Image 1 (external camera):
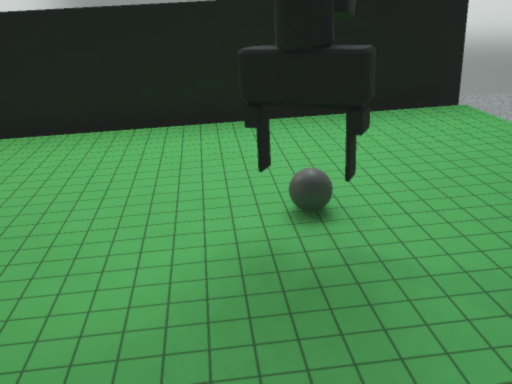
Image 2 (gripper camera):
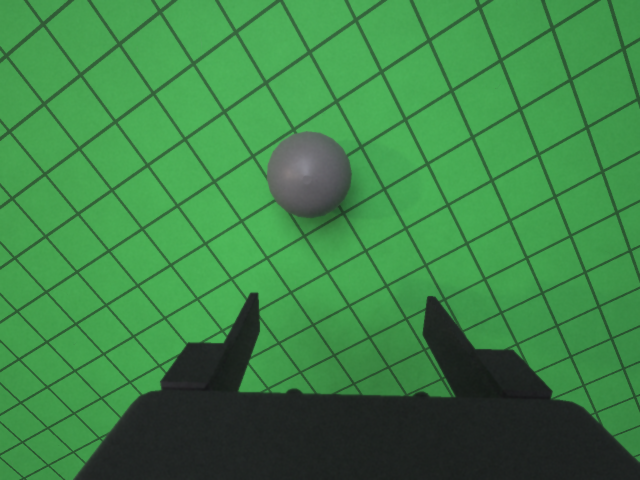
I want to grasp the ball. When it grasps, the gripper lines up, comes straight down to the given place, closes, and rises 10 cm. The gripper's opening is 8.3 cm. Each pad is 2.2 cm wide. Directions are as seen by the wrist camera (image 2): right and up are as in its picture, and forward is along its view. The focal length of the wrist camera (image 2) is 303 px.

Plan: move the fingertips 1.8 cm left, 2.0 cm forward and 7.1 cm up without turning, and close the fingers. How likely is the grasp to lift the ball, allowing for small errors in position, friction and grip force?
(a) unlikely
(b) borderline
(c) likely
c

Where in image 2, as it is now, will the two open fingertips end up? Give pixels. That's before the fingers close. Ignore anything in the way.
(234, 179) and (379, 181)

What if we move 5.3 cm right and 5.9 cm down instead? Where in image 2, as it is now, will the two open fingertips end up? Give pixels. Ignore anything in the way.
(364, 428) and (529, 432)

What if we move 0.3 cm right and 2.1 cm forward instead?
(271, 302) and (416, 306)

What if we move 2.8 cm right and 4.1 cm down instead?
(314, 392) and (478, 396)

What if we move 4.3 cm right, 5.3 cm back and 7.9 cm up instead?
(358, 111) and (610, 115)

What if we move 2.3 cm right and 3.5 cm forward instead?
(308, 298) and (442, 301)

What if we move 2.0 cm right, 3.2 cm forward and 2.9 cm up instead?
(302, 251) and (438, 254)

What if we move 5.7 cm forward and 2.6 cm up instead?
(276, 255) and (395, 257)
